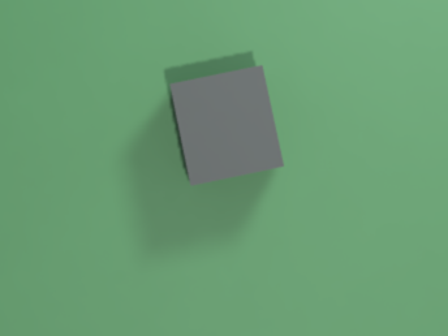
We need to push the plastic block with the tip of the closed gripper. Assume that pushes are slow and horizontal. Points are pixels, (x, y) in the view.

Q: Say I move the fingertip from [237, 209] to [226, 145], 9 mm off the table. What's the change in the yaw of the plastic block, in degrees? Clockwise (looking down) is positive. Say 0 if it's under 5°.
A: 0
